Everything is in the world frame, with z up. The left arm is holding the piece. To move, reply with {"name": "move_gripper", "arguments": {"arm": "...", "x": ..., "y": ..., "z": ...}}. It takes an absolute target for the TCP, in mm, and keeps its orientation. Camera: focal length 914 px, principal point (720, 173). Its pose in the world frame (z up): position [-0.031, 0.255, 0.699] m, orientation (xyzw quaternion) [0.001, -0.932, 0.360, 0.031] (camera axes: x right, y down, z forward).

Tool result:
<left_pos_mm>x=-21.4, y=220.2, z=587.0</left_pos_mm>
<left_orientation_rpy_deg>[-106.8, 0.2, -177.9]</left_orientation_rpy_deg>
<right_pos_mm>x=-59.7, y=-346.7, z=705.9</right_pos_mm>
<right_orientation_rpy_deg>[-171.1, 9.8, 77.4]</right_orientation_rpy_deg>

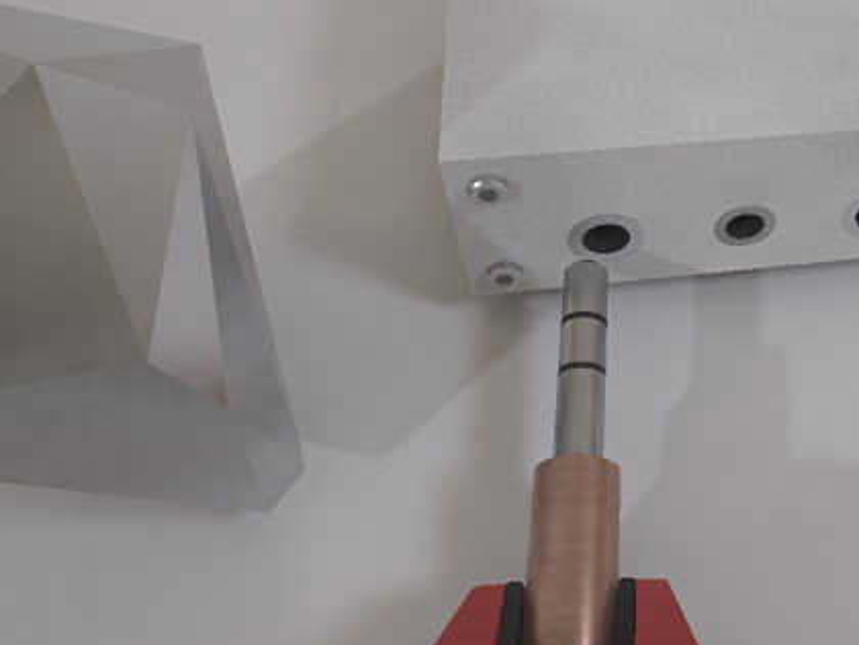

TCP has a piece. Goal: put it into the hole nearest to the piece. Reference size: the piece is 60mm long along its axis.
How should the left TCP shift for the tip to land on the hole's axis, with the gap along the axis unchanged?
{"name": "move_gripper", "arguments": {"arm": "left", "x": -24.5, "y": 219.8, "z": 588.8}}
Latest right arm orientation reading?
[-171.1, 9.8, 77.4]
